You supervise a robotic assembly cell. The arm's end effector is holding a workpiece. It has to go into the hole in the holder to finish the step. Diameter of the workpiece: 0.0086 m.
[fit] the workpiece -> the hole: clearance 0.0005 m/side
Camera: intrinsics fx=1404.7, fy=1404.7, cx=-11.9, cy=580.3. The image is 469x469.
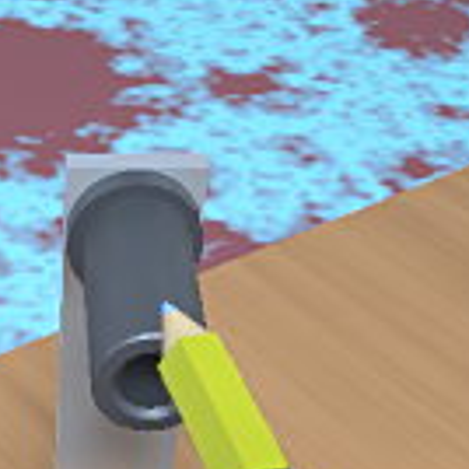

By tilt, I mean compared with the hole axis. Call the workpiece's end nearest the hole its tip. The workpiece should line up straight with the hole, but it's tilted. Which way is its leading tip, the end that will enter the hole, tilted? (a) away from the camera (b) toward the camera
b
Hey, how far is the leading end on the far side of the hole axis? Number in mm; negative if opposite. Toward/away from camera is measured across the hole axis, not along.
-21
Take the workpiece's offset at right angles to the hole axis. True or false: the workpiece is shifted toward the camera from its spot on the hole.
True
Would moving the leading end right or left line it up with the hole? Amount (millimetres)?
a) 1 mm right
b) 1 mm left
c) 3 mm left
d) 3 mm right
c
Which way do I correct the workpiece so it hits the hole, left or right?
left
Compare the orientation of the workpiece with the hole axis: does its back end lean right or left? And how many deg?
right, 12°
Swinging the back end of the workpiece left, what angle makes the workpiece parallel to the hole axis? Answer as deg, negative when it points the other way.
12
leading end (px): [165, 306]
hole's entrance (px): [153, 385]
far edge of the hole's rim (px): [157, 412]
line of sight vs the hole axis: 39°
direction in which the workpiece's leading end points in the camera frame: [-0.21, -0.71, 0.67]
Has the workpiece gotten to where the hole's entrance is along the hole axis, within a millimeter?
no
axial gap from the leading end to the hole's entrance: 11 mm
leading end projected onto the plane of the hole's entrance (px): [158, 252]
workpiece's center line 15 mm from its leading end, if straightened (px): [177, 386]
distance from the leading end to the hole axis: 21 mm
